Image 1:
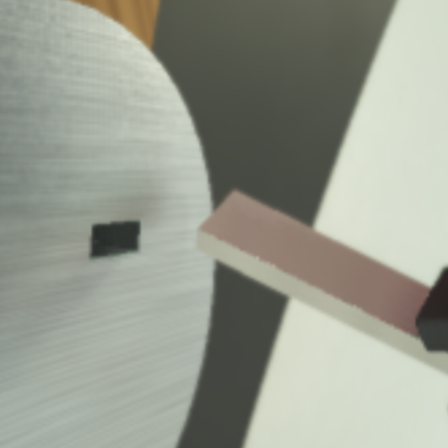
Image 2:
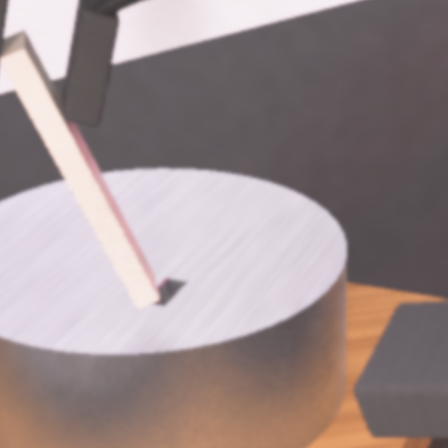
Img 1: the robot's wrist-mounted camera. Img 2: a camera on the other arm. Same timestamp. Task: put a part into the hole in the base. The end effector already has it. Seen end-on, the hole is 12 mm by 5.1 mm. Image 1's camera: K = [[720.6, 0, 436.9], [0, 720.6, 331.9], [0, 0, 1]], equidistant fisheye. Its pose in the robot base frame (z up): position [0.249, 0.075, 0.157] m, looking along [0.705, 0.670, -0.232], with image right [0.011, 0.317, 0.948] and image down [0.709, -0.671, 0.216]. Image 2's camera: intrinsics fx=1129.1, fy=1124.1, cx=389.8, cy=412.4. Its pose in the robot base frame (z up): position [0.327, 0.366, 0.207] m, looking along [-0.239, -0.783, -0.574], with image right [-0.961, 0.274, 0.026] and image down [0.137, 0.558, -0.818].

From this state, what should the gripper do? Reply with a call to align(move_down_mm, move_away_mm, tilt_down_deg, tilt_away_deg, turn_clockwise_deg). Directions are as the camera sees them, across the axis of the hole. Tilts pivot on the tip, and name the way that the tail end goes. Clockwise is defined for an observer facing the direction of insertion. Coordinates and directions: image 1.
align(6.1, -14.2, -15, -13, 31)
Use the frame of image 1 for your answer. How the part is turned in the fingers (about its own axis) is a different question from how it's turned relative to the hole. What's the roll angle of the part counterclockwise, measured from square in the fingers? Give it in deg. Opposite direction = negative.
-0.1
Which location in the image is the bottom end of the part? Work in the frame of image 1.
(215, 219)
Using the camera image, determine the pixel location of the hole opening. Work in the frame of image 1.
(117, 238)
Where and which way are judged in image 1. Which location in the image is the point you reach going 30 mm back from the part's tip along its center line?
(373, 297)
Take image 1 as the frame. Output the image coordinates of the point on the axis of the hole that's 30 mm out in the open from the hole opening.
(281, 273)
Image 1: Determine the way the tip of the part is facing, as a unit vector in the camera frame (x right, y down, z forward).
[-0.90, -0.45, -0.01]
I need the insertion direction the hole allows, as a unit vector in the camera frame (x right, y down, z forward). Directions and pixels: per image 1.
[-0.95, -0.22, 0.23]
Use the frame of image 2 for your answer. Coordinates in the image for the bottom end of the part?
(146, 291)
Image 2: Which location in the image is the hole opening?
(165, 291)
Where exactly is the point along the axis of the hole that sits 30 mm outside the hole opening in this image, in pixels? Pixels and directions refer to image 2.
(153, 165)
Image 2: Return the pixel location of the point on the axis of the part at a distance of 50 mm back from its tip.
(27, 71)
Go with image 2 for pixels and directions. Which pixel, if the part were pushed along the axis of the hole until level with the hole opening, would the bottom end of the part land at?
(150, 326)
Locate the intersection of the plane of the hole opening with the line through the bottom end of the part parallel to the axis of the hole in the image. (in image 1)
(175, 211)
